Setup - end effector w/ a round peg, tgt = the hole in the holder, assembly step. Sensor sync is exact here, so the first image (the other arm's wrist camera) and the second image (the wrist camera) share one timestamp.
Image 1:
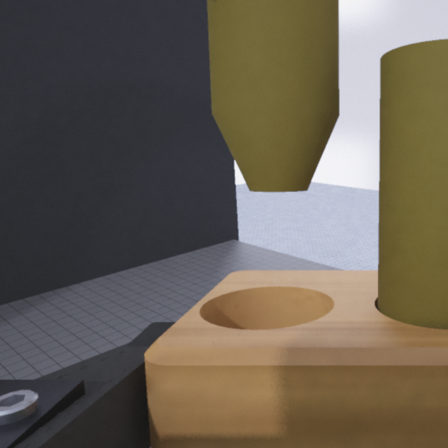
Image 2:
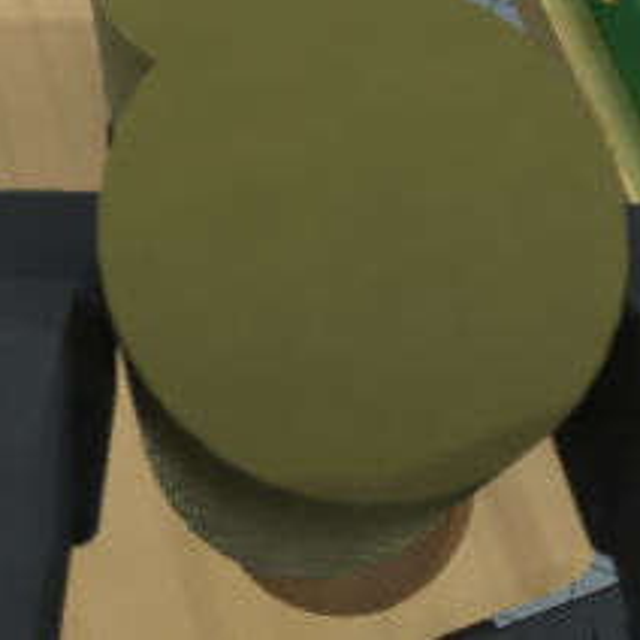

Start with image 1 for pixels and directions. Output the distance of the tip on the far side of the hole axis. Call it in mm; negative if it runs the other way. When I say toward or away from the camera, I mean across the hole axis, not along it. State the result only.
5
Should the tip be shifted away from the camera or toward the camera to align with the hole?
Toward
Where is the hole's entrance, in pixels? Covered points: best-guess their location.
(268, 304)
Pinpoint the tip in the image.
(278, 190)
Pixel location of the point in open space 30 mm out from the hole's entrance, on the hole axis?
(265, 169)
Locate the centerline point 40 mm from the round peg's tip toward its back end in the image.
(274, 5)
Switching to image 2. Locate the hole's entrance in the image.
(339, 461)
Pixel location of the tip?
(295, 424)
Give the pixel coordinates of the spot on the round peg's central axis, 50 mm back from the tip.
(335, 300)
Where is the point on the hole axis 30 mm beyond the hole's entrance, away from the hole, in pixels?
(366, 415)
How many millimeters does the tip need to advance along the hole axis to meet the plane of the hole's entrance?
25 mm
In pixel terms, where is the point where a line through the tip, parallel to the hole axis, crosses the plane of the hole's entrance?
(282, 462)
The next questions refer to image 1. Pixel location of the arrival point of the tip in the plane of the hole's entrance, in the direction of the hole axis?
(281, 296)
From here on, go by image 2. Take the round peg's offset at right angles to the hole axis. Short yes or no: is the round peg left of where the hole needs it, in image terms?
Yes
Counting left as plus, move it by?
-6 mm
